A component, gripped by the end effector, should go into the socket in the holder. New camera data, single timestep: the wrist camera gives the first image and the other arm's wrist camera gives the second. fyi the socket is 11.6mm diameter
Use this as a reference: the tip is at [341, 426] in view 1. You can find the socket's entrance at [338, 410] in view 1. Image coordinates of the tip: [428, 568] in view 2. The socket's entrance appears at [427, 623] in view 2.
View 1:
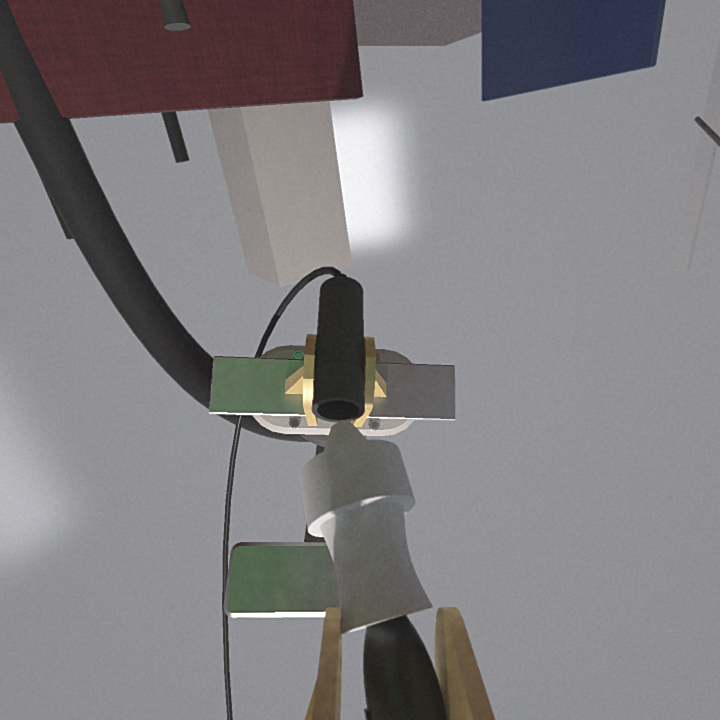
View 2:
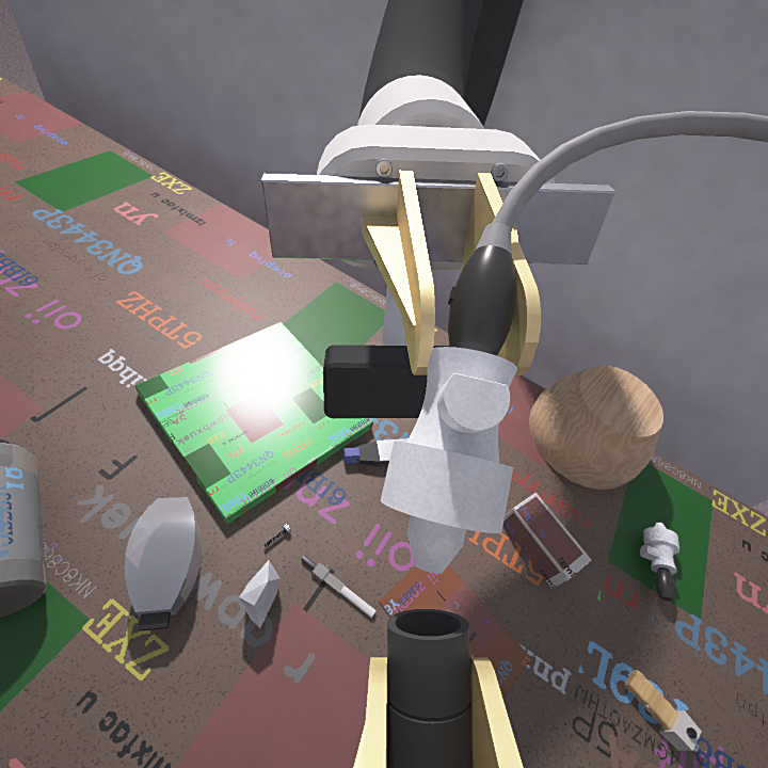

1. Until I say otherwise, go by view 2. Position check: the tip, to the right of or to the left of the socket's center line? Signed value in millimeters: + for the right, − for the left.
0.3

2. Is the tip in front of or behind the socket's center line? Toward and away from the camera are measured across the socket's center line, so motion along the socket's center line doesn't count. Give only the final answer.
behind

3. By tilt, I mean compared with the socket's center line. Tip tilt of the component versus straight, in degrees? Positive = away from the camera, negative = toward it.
-2°

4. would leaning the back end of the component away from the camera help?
no
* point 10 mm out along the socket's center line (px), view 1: [337, 445]
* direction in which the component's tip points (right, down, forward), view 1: [-0.24, -0.80, 0.55]
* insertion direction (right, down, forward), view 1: [-0.01, -0.82, 0.57]
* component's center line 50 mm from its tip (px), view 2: [478, 325]
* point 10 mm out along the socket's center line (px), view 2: [427, 563]
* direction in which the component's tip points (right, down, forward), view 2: [-0.23, 0.96, -0.16]
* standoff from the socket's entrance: 7.6 mm
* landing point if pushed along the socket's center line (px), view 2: [429, 610]
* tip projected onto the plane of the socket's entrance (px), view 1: [342, 399]
